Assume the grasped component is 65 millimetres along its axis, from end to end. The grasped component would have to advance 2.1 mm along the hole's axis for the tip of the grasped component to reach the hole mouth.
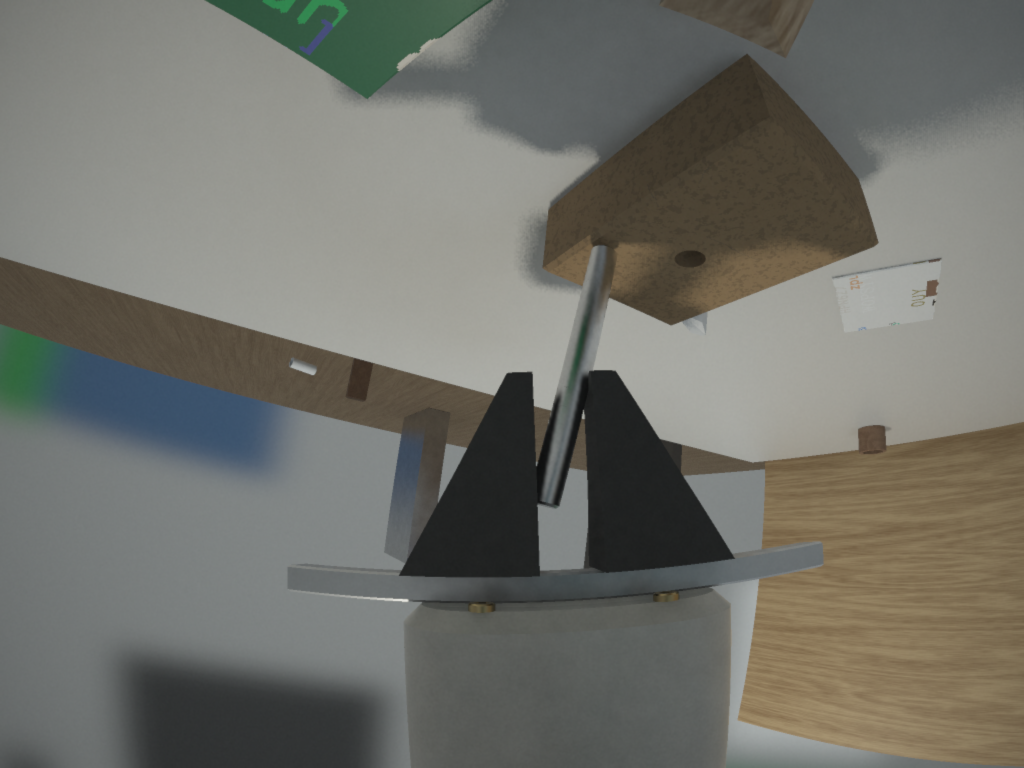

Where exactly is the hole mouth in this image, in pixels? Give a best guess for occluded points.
[690, 259]
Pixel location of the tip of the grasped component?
[604, 251]
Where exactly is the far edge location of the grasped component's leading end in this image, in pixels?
[605, 258]
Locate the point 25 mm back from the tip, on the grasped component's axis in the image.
[585, 337]
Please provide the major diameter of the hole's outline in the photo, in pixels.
31
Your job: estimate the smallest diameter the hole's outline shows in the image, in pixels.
17
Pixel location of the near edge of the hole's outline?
[691, 250]
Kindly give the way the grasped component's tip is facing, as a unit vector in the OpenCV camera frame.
[0.27, -0.92, 0.29]
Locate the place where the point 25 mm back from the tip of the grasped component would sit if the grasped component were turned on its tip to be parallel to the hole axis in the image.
[600, 341]
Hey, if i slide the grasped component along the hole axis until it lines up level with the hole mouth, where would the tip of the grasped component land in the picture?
[604, 245]
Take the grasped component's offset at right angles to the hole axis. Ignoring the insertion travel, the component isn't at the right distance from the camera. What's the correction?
Move it farther from the camera.
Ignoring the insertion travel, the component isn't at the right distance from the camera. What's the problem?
It's too close to the camera.
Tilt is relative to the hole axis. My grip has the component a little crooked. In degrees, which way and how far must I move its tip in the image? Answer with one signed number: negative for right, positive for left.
8°
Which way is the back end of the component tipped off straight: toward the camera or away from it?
The back end is tipped toward the camera.
